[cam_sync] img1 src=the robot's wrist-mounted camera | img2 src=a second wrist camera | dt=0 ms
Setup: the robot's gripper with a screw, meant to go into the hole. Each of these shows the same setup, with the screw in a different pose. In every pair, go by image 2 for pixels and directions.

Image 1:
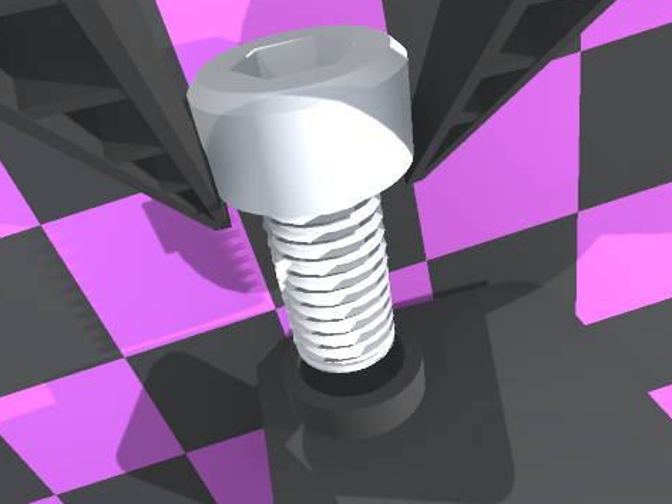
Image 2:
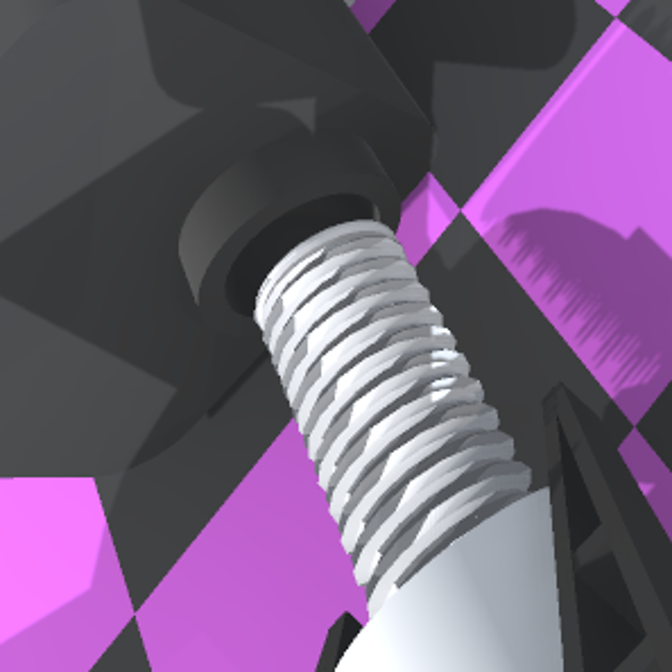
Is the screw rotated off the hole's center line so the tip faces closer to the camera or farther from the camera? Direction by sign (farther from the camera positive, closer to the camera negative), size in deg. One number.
+2.0
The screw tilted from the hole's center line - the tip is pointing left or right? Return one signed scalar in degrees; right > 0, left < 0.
+1.1
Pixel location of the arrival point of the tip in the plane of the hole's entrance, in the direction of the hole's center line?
(319, 259)

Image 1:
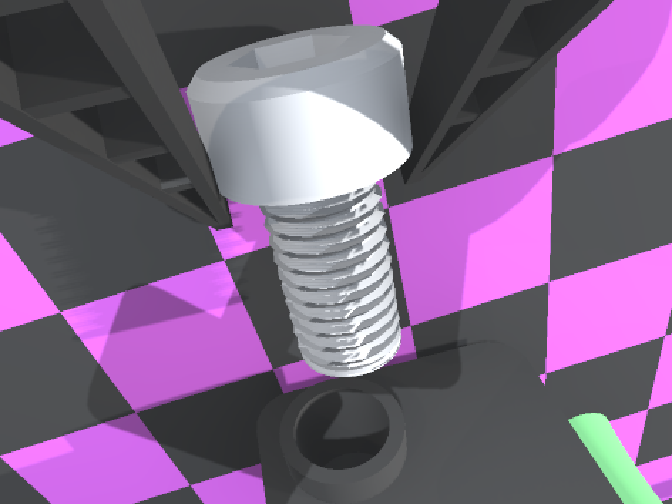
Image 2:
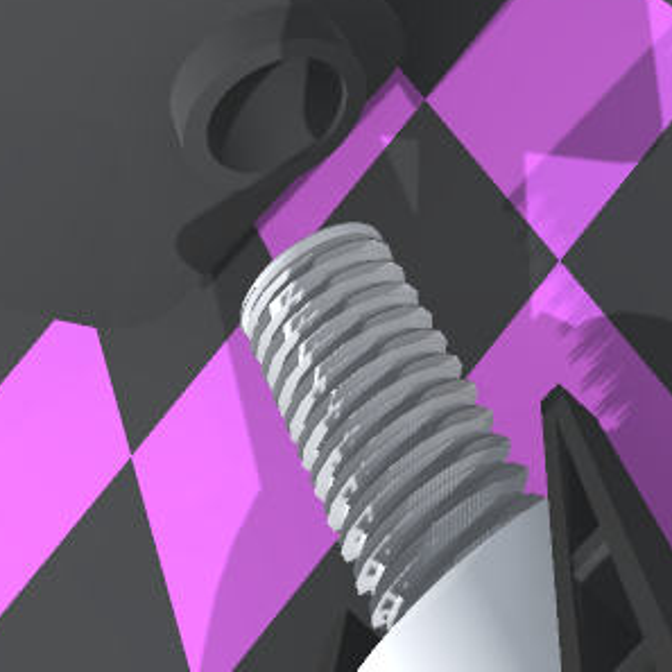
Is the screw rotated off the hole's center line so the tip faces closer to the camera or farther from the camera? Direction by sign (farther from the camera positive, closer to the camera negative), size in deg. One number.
-5.6
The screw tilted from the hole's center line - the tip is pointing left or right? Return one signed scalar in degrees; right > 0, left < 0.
-4.0
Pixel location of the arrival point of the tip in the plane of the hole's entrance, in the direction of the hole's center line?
(254, 143)
